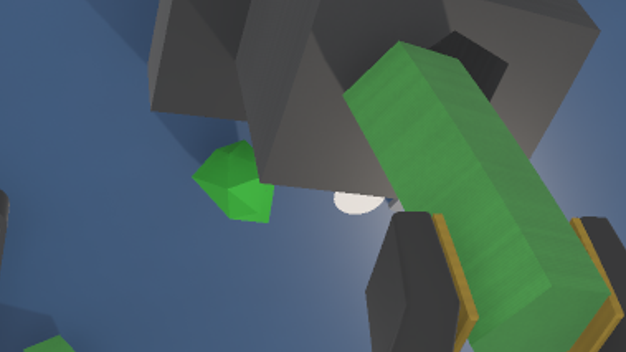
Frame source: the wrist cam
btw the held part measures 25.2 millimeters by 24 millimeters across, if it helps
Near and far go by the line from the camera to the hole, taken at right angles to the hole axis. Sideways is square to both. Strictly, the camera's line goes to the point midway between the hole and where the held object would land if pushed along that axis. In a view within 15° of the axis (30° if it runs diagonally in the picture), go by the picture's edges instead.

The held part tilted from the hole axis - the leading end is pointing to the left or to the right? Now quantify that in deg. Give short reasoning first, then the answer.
Leading end at [402, 92]
50 mm back along its center line: [517, 289]
If it were straight, that would be at [479, 287]
The difference has a component of 34.1 px to the right
At about 6.1 px/mm, that's 34.1 / 6.1 = 5.6 mm
Its tail end leans asin(5.6 / 50) = 6° that way, so its leading end points to the left
=> 6° left

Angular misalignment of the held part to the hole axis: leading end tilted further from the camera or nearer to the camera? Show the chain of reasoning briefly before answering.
Leading end at [402, 92]
50 mm back along its center line: [517, 289]
If it were straight, that would be at [479, 287]
The difference has a component of 19.3 px further from the camera
At about 3.53 px/mm, that's 19.3 / 3.53 = 5.5 mm
Its tail end leans asin(5.5 / 50) = 6° that way, so its leading end points nearer to the camera
=> nearer

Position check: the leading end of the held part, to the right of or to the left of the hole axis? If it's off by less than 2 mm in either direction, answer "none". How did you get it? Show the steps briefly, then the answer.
Leading end at [402, 92], hole at [449, 85]
Gap along the axis ≈ 2.0 mm
Pushed straight in, it lands at [399, 85]
Its miss has a component of 45.4 px to the left
Scale that way ≈ 4.83 px/mm
Offset = 45.4 / 4.83 = 9.4 mm
=> left

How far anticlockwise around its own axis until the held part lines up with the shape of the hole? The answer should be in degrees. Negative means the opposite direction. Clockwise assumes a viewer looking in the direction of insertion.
-7
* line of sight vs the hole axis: 42°
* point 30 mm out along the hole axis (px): [498, 187]
